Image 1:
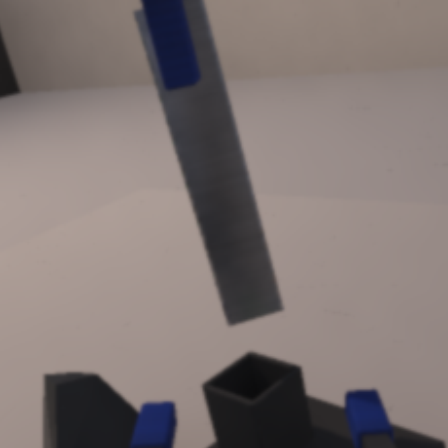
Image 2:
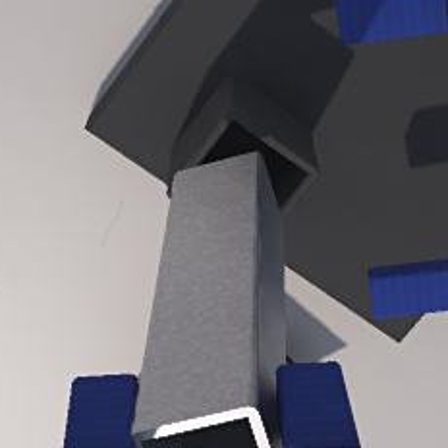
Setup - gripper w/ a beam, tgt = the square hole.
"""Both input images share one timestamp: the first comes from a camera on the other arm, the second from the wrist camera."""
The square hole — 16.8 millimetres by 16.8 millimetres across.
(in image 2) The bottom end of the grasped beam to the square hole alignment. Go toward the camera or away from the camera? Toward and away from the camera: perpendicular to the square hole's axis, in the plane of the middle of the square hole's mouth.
Away
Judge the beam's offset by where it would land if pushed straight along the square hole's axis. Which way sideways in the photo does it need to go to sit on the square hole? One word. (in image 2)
right
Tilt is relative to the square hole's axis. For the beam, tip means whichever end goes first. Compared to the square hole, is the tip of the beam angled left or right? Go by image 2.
Right.
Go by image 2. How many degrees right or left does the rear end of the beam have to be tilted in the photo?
2.2° right.
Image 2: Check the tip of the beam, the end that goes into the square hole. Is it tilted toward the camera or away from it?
Toward the camera
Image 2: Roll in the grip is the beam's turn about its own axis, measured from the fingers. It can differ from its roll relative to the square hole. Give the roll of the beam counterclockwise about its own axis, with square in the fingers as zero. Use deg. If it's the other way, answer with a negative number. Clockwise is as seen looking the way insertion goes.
13.9
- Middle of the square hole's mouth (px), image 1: x=251, y=375
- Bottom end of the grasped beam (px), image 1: x=252, y=308
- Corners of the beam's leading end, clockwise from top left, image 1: x=221, y=306, x=274, y=290, x=284, y=310, x=228, y=327
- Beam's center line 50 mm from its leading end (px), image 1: x=198, y=116
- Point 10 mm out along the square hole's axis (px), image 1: x=244, y=344
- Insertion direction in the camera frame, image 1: [0.17, 0.88, 0.45]
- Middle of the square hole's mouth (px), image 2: x=243, y=183
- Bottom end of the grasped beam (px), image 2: x=229, y=202
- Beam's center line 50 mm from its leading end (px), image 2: x=218, y=361
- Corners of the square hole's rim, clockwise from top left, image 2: x=233, y=120, x=308, y=174, x=252, y=244, x=177, y=193
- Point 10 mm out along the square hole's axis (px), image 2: x=244, y=203
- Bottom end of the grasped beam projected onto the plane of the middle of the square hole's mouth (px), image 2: x=228, y=164
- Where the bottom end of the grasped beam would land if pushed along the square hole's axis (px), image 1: x=265, y=369
